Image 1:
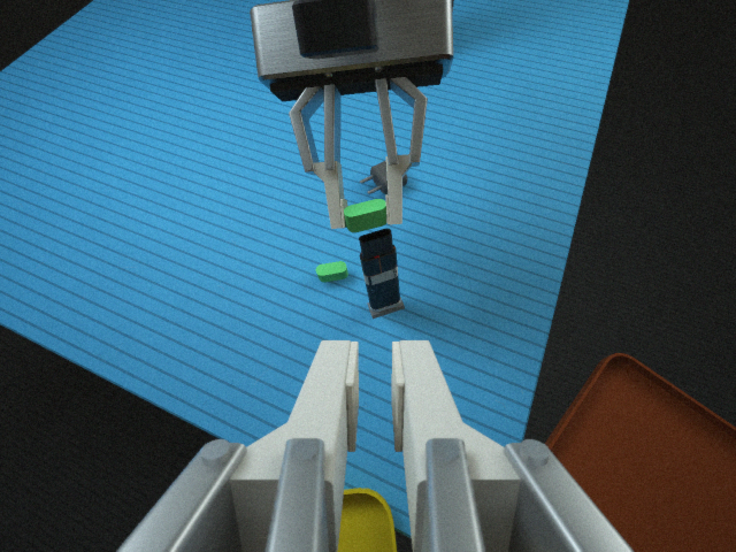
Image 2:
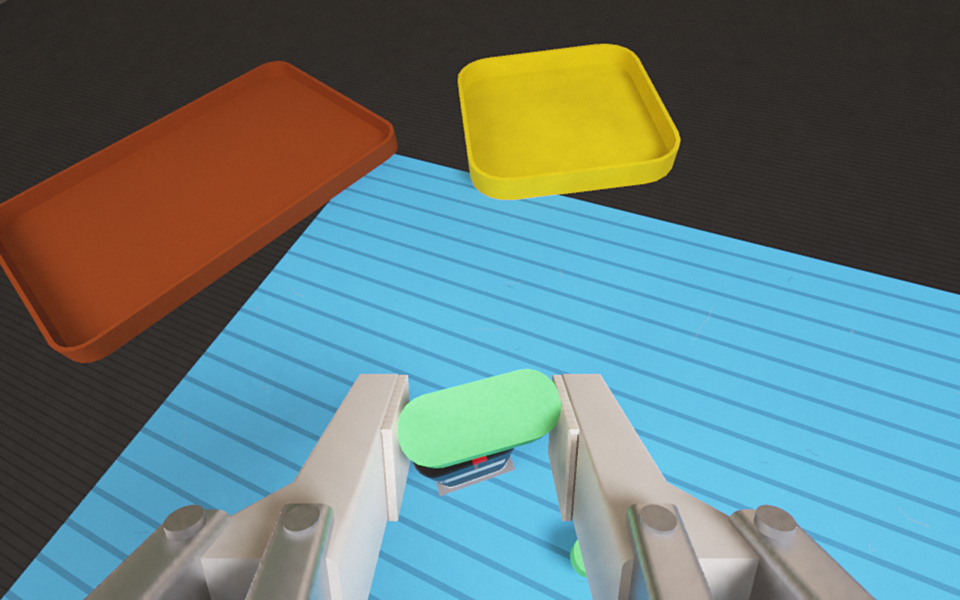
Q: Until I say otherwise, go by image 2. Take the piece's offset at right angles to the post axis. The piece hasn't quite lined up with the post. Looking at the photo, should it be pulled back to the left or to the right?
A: It should be pulled back to the left.
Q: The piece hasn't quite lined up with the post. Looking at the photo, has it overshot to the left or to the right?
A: It has overshot to the right.
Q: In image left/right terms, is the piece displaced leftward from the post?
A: No
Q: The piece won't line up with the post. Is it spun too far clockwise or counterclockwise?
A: It's spun 4° too far clockwise.
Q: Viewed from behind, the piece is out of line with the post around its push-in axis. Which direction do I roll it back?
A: Counterclockwise
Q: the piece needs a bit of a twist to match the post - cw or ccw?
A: ccw
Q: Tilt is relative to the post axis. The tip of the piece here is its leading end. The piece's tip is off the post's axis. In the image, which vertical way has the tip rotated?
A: Up
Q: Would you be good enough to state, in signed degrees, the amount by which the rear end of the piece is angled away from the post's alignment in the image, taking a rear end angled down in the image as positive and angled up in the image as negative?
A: +3°
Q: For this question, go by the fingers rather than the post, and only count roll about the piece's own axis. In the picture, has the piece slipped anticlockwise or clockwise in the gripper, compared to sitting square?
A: anticlockwise
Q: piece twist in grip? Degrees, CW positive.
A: -15°
